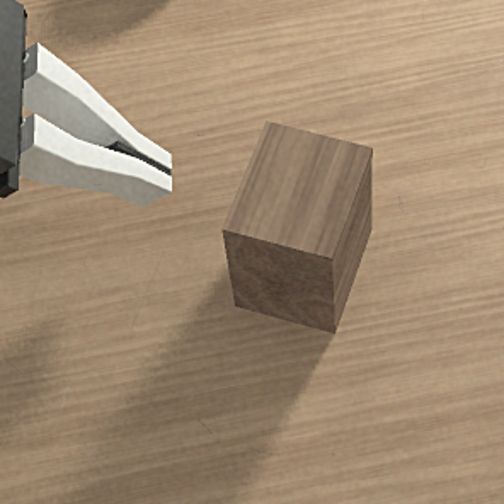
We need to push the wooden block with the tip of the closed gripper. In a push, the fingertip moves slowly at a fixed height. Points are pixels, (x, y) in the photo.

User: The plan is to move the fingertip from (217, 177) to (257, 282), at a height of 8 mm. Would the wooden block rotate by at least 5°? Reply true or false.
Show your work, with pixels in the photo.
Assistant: In the photo, it goes mostly down.
The center of mass is at (301, 229). Projected to the push's height, it's at (303, 260).
The push's line passes left of the center of mass.
Pushing down, left of the center of mass, turns it counterclockwise.
Answer: true
